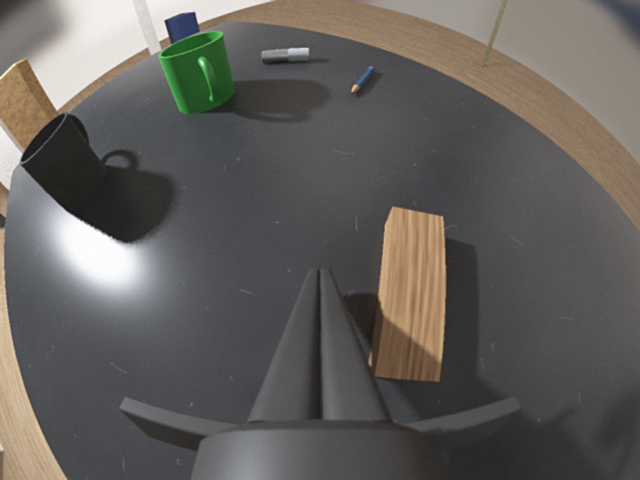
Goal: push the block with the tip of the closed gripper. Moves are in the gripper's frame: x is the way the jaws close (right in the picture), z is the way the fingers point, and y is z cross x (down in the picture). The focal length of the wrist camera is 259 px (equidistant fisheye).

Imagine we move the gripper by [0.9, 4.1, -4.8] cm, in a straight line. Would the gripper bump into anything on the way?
No

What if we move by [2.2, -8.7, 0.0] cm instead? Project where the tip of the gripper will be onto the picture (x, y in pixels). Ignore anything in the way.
[365, 120]

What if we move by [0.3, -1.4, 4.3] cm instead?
[323, 224]
